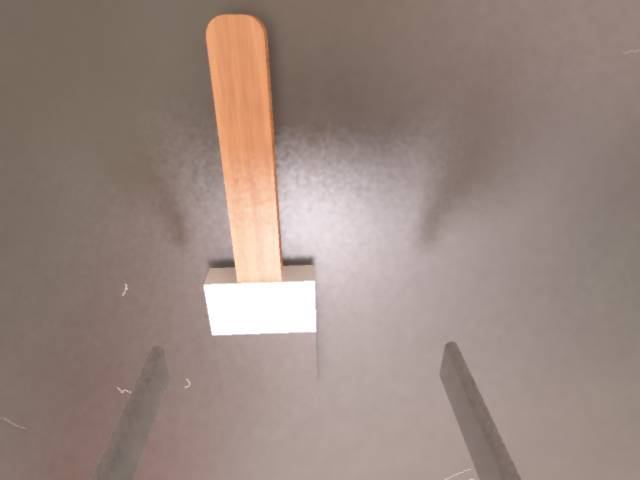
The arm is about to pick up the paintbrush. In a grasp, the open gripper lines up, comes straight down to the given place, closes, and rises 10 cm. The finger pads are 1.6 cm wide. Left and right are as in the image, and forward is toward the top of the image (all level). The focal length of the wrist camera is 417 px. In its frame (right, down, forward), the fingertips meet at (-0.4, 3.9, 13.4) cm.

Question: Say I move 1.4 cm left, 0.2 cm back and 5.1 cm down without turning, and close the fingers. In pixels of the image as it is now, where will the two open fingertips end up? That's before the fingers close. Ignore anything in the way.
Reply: (169, 281) and (373, 279)

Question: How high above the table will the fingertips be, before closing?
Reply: 0.4 cm

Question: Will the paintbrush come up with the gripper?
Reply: Yes

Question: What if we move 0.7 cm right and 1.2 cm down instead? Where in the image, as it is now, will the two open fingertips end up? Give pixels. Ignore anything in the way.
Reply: (199, 338) and (452, 334)

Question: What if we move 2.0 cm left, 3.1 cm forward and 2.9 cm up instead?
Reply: (16, 353) and (411, 346)
